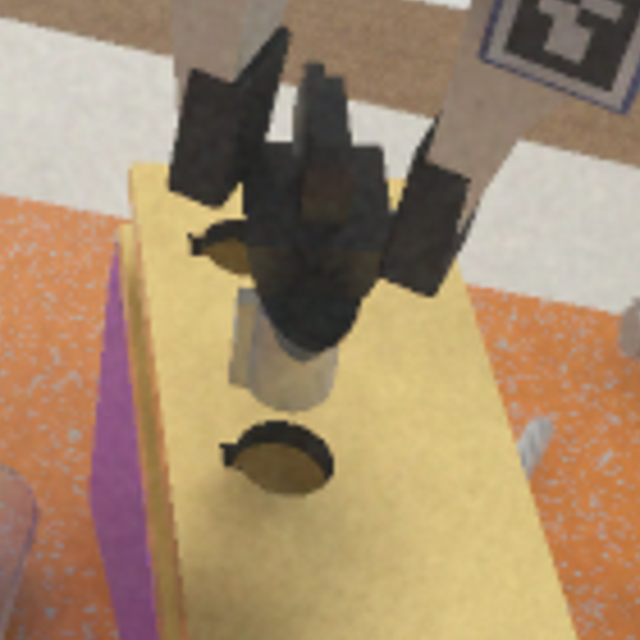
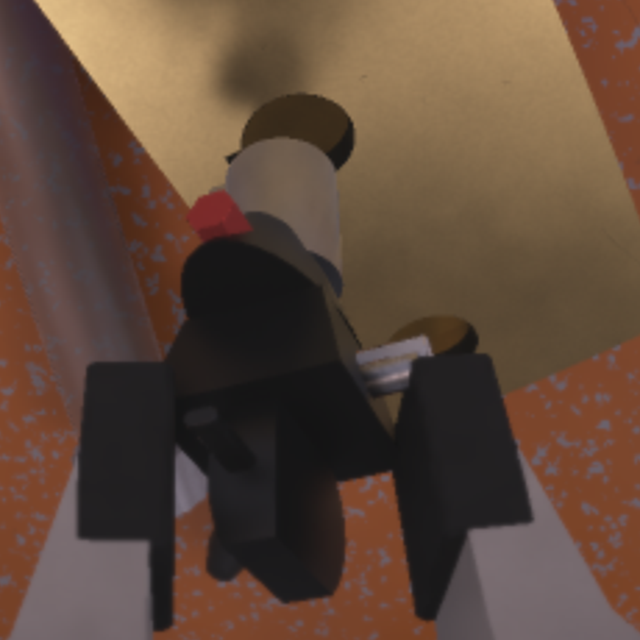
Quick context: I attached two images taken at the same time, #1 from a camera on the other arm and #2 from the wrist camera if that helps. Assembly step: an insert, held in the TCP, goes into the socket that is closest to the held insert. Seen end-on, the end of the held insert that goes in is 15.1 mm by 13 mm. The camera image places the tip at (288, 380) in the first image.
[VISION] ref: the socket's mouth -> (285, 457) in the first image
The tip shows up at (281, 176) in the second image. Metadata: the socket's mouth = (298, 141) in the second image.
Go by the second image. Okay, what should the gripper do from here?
Swing the insert's rear end 5° to the right and 5° nearer to the camera, pivoting on its tip. Turn it 4° anticlockwise, as seen from its rear end. Shift the insert 3 mm to the right and 4 mm further from the camera. Then guide it straight in.
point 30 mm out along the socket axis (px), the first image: (328, 308)
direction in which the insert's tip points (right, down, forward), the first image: [-0.09, 0.68, 0.72]
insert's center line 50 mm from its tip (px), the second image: (279, 571)
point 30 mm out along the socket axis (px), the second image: (322, 307)
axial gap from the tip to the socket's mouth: 12 mm
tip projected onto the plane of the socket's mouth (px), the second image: (274, 120)
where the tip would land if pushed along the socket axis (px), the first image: (273, 434)

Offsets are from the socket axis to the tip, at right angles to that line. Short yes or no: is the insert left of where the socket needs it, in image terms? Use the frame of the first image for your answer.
Yes

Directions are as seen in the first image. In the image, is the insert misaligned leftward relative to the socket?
Yes
